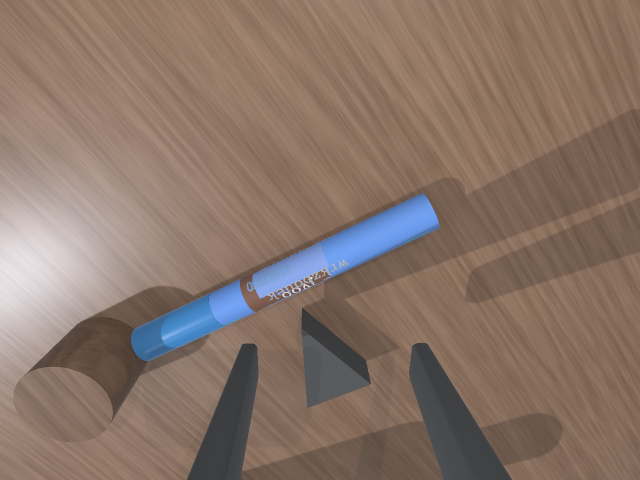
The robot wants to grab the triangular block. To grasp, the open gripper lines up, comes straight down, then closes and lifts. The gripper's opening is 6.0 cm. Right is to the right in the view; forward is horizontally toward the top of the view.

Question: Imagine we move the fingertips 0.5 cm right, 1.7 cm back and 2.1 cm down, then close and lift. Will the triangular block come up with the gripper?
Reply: Yes
